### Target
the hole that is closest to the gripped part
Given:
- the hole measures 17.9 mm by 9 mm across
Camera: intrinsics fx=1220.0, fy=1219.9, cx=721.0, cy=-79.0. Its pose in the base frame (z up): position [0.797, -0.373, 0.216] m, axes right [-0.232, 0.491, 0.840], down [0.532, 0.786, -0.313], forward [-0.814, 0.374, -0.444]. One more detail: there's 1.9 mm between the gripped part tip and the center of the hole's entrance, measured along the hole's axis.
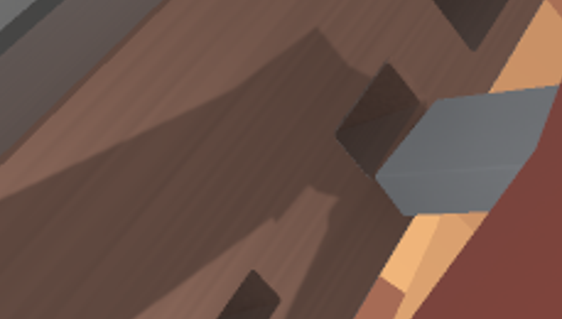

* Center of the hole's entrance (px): (383, 116)
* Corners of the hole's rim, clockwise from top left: (391, 59), (424, 100), (373, 177), (337, 134)
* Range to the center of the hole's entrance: 20.0 cm
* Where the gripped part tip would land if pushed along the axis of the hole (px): (413, 159)
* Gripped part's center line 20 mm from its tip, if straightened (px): (519, 126)
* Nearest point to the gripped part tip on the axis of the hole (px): (391, 113)

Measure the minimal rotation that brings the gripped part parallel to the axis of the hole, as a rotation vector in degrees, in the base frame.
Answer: [4, -10, 0]

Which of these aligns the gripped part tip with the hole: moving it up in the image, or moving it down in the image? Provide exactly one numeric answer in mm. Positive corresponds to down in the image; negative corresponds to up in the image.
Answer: -8

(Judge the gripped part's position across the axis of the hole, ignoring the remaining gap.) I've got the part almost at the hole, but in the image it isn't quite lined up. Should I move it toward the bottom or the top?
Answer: top

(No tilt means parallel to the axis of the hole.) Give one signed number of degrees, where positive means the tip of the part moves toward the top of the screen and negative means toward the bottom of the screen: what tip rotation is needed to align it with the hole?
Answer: -8.2

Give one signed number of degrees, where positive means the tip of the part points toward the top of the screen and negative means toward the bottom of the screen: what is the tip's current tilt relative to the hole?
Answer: 8.2

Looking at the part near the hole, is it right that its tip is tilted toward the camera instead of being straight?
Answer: No

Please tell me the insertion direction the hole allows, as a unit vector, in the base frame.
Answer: [0.00, 0.00, -1.00]

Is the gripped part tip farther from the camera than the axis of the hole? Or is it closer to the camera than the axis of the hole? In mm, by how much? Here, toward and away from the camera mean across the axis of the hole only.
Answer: Farther, 4 mm
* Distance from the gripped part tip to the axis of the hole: 9 mm
